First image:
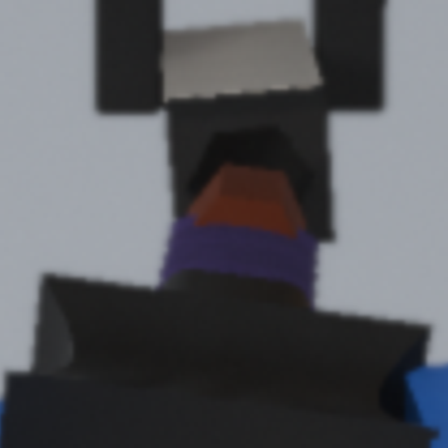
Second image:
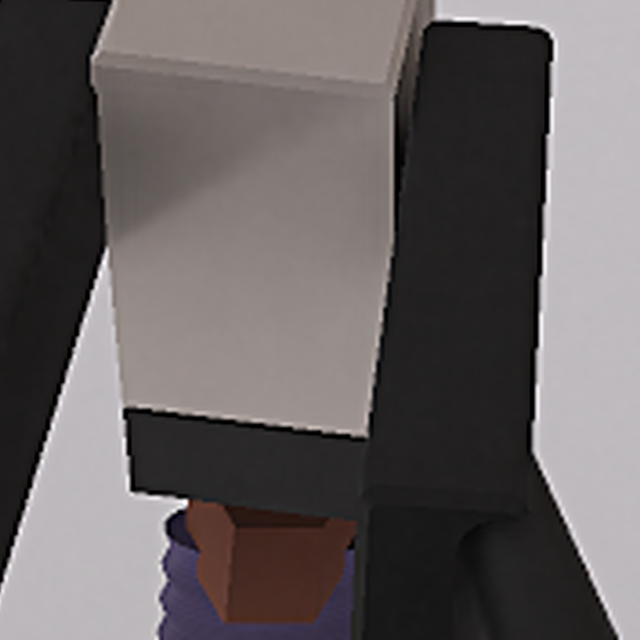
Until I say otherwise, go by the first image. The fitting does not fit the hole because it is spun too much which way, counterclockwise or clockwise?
clockwise

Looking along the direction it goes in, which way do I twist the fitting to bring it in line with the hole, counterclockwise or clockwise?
Twist it 11° counterclockwise.

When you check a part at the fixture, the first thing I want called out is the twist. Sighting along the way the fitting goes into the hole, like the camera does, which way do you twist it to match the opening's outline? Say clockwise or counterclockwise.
counterclockwise

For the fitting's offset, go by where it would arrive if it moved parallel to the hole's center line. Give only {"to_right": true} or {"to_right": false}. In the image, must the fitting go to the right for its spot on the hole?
{"to_right": true}

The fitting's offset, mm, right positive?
-0.8 mm

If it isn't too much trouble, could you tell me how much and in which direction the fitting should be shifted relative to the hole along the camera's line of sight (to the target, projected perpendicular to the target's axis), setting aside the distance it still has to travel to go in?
0.9 mm toward the camera

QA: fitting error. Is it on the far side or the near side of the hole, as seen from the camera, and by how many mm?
Far side, 0.9 mm

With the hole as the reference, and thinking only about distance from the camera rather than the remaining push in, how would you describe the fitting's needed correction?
Closer to the camera

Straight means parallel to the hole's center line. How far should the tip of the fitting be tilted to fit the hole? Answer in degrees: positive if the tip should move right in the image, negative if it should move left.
-5°

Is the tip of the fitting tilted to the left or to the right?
The tip is tilted to the right.
